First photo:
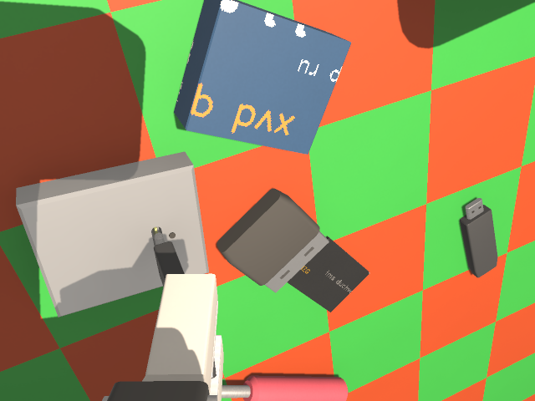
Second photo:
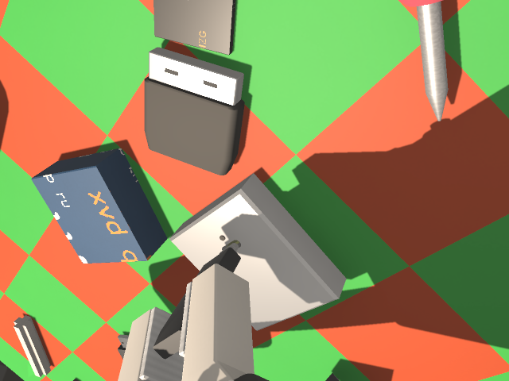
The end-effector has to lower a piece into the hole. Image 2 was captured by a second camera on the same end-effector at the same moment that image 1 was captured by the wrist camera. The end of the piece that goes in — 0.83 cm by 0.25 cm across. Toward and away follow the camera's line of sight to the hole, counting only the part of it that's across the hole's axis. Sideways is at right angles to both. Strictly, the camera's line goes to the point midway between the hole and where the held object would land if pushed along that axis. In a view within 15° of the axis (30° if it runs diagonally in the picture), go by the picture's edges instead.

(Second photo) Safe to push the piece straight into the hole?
No. Tilt the piece's tail end 3 degrees to the left and 10 degrees further from the camera, pivoting on its tip. Then guide it straight in.
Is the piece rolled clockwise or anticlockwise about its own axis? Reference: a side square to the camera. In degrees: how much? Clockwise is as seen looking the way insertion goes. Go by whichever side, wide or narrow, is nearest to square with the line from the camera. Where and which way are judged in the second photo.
clockwise, 19 degrees
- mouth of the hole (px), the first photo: x=158, y=238
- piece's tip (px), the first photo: x=159, y=242
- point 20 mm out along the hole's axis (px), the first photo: x=173, y=277
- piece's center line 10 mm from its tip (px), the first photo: x=167, y=265
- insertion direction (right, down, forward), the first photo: [-0.39, -0.48, 0.79]
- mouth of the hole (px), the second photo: x=231, y=247
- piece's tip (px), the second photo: x=229, y=250
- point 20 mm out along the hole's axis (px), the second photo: x=203, y=286
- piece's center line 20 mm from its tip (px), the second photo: x=207, y=285
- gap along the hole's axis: 1.7 mm
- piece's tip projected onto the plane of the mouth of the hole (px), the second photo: x=231, y=246
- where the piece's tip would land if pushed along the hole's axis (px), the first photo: x=158, y=239
